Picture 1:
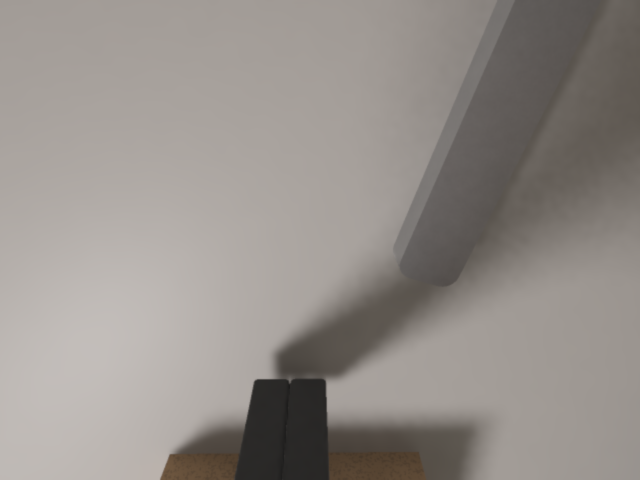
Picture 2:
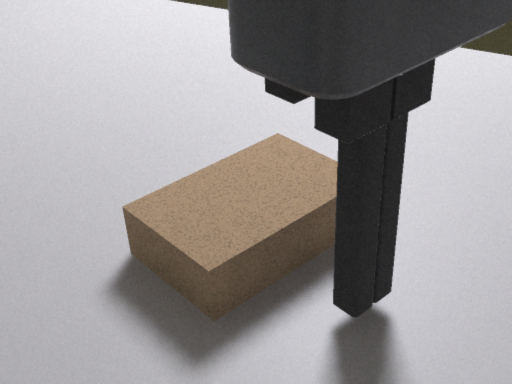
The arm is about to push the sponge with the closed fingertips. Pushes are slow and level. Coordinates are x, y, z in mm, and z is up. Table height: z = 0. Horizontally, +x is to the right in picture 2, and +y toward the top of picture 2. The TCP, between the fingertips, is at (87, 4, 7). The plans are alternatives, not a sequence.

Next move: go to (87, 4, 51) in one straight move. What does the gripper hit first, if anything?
Nothing

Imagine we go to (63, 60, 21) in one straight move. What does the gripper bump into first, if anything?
The sponge

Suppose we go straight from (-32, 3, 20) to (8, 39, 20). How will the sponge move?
It slides along with almost no turn.

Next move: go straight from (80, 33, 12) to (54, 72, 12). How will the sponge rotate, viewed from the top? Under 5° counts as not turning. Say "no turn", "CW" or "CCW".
CCW

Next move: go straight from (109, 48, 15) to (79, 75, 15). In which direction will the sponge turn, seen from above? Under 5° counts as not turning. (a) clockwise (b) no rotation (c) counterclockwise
c

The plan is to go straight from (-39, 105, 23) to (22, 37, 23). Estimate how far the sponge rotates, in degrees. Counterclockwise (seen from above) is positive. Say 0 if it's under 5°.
32

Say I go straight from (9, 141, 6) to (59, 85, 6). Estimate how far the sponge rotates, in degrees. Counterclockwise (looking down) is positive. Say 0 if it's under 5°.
-28
